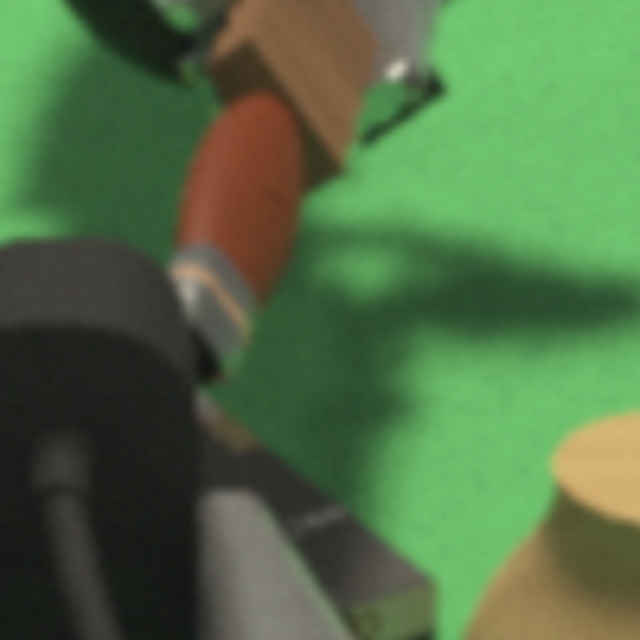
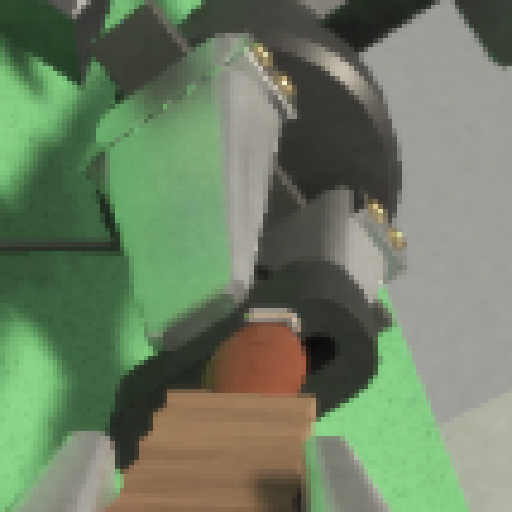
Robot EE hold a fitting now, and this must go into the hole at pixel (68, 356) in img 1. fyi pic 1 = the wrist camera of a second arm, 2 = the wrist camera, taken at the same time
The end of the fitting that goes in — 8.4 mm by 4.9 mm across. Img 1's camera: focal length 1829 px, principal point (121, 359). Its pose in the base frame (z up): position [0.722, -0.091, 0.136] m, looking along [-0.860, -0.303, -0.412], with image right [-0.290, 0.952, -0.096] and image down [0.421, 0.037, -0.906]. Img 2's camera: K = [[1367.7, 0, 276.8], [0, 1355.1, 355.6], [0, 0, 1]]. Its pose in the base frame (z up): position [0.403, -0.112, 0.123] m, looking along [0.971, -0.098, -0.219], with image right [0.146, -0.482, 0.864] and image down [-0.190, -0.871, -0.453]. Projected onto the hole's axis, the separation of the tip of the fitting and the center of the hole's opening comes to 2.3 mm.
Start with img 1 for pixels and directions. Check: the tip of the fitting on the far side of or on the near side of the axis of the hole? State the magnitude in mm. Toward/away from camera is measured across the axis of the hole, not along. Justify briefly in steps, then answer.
Img 1: tip at (189, 352), hole at (68, 356)
Img 2: tip at (272, 320), hole at (310, 355)
Let g be the gap along the axis, d the offset away from img 1's camera, and s the offset to the right in img 1
s ≈ 9.0 mm
In img 1 it looks 0.9 mm out along the axis: 0.42 g - 0.91 d + 0.07 s = 0.9
In img 2 it looks -5.6 mm out along the axis: 0.43 g + 0.47 d - 0.77 s = -5.6
Solving: g = 2.3 mm, d = 0.8 mm
Final answer: Far side, 0.8 mm
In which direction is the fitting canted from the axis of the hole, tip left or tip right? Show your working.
Tip at (189, 352)
50 mm back along its center line: (274, 121)
If it were straight, that would be at (172, 144)
The difference has a component of 101.4 px right
At about 10.08 px/mm, that's 101.4 / 10.08 = 10.1 mm
Its back end leans asin(10.1 / 50) = 12° that way, so its tip points left
Final answer: Left
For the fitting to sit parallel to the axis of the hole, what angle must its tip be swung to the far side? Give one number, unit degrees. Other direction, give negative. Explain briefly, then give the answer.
Tip at (189, 352)
50 mm back along its center line: (274, 121)
If it were straight, that would be at (172, 144)
The difference has a component of 24.6 px to the near side
At about 9.67 px/mm, that's 24.6 / 9.67 = 2.5 mm
Its back end leans asin(2.5 / 50) = 3° that way, so its tip points to the far side
Final answer: -3
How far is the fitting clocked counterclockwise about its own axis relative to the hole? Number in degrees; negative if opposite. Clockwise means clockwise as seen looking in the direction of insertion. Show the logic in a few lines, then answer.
Across its tip, its midline runs from (165, 321) to (213, 383)
Matched to the hole, that would run from (189, 316) to (188, 388)
So it's rolled about 37° clockwise
Final answer: -37
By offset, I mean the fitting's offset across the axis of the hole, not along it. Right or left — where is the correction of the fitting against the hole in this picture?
Left
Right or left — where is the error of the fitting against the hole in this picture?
Right
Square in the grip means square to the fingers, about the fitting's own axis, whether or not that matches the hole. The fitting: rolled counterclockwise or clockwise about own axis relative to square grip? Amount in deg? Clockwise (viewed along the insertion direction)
0°
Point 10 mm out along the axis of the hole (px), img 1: (71, 303)
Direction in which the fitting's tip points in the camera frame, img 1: [-0.20, 0.46, -0.87]
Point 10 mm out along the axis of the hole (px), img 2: (312, 384)
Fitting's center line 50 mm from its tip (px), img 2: (240, 417)
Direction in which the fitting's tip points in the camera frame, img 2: [0.07, -0.25, 0.97]
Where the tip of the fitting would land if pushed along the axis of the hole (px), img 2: (272, 314)
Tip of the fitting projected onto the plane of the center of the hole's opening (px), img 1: (190, 365)
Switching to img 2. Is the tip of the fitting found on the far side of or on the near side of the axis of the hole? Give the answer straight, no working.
Near side
